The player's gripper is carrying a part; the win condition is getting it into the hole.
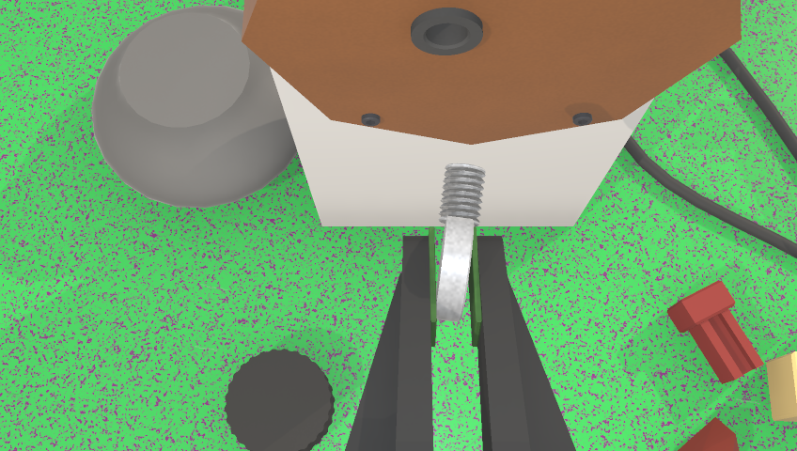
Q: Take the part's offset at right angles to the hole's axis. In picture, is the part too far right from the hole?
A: Yes
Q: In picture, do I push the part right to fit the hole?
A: No
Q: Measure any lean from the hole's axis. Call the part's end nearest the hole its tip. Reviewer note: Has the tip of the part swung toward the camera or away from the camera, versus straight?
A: The tip has swung 10° toward the camera.
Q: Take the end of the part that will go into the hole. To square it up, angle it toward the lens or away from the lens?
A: Away from the lens
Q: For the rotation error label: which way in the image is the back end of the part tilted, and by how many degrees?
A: Left, 8°
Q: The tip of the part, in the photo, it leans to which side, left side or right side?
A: right
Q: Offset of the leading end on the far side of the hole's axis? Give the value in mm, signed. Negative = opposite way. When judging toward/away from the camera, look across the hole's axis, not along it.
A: 0
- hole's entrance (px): (446, 36)
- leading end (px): (465, 168)
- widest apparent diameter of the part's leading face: 40 px
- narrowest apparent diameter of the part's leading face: 9 px
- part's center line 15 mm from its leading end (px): (455, 245)
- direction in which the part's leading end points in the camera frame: [0.13, -0.98, 0.14]
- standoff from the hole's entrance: 29 mm
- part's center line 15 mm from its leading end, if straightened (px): (467, 243)
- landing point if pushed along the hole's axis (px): (462, 37)
